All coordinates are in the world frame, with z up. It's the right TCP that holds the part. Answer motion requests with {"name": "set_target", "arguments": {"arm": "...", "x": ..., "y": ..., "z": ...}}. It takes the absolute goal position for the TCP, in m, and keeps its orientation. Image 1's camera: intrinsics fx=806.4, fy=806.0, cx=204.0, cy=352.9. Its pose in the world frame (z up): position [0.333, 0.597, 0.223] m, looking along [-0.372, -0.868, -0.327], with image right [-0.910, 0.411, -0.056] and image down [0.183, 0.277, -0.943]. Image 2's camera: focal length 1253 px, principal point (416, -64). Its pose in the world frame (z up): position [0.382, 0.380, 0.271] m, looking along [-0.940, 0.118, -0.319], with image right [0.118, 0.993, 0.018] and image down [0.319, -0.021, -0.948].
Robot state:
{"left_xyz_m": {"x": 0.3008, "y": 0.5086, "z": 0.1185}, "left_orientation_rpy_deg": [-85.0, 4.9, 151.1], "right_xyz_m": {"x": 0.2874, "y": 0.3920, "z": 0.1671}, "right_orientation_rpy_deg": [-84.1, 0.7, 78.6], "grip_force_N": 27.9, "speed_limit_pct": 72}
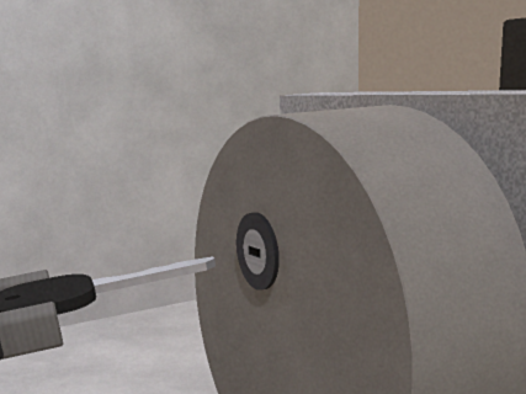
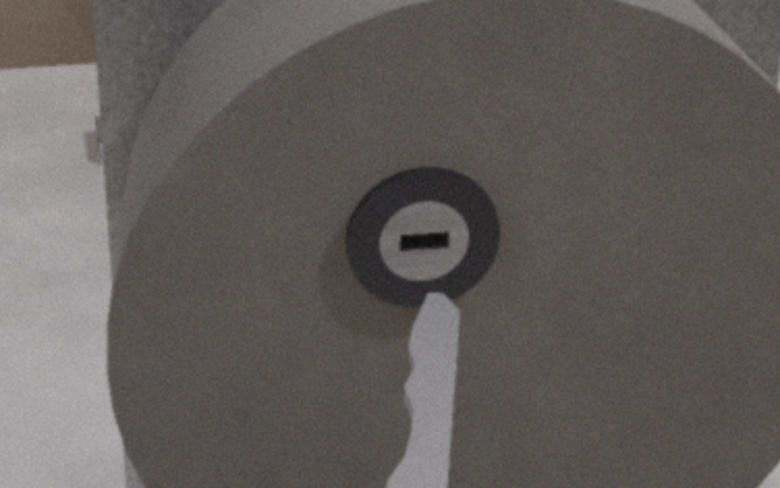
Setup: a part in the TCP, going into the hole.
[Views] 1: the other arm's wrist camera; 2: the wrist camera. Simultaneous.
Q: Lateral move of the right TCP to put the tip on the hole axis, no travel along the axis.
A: {"name": "set_target", "arguments": {"arm": "right", "x": 0.2874, "y": 0.3925, "z": 0.1680}}

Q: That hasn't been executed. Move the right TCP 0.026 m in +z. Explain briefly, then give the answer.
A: Now at {"x": 0.2874, "y": 0.3920, "z": 0.1671}
Move by {"x": 0.0000, "y": 0.0000, "z": 0.0260}
x: 0.2874 + 0.0000 = 0.2874
y: 0.3920 + 0.0000 = 0.3920
z: 0.1671 + 0.0260 = 0.1931
Answer: {"name": "set_target", "arguments": {"arm": "right", "x": 0.2874, "y": 0.3920, "z": 0.1931}}

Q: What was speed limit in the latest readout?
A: 72%
